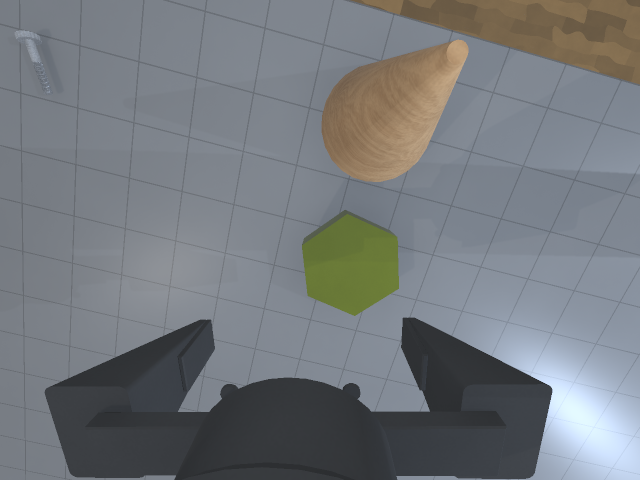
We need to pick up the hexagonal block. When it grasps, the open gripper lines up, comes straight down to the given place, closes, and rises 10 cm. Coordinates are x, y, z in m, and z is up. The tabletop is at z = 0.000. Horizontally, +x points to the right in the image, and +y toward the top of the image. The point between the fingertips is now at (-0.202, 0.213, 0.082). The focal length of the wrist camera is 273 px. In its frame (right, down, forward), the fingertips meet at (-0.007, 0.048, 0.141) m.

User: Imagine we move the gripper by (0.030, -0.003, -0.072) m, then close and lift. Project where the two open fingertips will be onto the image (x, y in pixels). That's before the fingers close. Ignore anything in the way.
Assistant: (289, 285) and (415, 283)

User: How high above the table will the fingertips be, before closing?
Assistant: 0.010 m

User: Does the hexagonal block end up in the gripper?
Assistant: Yes.

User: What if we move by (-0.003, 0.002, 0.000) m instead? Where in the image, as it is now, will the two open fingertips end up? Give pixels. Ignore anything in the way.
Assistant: (208, 330) and (396, 328)

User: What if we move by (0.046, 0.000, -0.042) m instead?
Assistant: (307, 298) and (454, 296)

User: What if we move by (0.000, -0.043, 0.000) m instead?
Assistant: (220, 402) and (396, 401)
